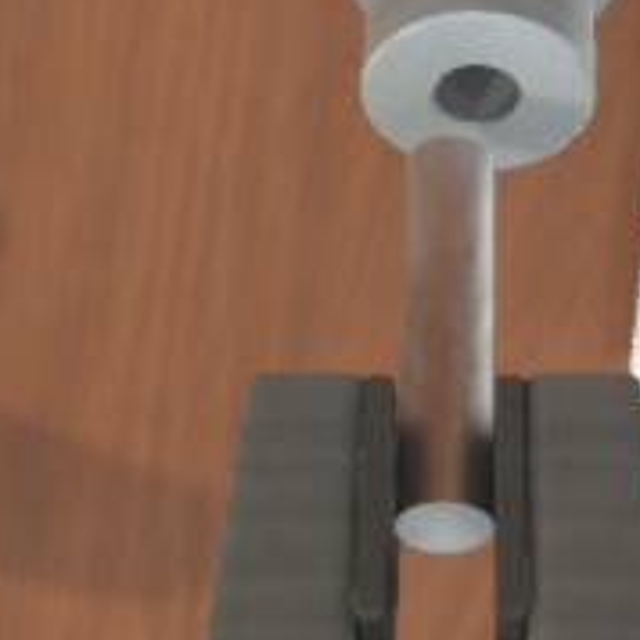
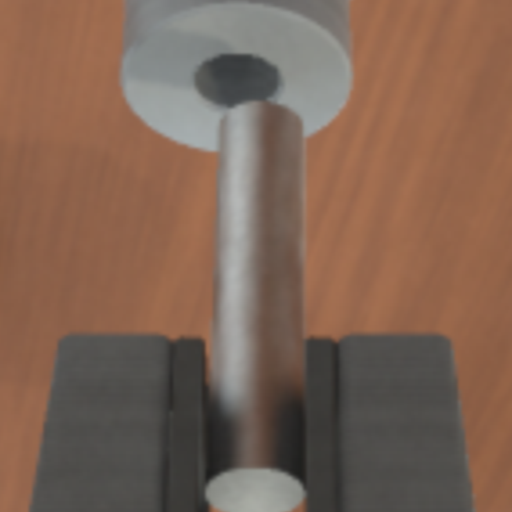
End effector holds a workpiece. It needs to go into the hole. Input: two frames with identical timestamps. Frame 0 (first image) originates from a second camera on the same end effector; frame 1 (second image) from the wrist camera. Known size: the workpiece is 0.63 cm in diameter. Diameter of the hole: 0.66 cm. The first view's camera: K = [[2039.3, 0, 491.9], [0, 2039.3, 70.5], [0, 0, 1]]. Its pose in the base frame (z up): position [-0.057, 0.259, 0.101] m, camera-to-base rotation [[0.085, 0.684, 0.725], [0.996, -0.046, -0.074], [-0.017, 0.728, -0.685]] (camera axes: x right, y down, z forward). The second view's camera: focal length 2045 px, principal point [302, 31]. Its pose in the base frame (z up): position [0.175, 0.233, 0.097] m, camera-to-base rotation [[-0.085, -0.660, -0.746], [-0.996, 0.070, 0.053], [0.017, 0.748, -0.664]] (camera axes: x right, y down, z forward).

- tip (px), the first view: [451, 163]
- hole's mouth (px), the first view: [477, 97]
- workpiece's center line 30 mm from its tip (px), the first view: [444, 522]
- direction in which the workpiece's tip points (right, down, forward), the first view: [0.00, -0.74, 0.67]
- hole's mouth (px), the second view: [236, 84]
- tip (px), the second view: [261, 128]
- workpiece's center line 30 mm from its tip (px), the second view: [254, 487]
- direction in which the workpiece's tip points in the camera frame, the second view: [0.00, -0.74, 0.67]
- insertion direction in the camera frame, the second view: [-0.02, -0.75, 0.66]
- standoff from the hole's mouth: 5.5 mm
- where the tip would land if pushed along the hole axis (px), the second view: [261, 72]
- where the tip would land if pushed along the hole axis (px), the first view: [453, 109]

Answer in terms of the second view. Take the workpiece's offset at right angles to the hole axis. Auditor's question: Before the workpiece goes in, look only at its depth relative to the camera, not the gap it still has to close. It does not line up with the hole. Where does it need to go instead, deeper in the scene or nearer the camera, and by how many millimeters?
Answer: Deeper in the scene, 1.4 mm

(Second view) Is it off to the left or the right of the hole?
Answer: right

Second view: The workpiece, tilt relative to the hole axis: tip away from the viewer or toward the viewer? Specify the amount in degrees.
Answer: away, 1°

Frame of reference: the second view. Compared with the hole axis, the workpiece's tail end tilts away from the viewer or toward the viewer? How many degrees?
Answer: toward, 1°

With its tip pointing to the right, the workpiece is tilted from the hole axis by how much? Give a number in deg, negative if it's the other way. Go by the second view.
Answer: +1

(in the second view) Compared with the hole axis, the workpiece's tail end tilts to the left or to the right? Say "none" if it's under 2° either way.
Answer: none

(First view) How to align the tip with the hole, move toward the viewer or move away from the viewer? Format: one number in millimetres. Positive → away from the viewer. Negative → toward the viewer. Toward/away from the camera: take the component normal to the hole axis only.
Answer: -1.4

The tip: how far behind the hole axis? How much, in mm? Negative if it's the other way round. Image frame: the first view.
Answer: +1.4
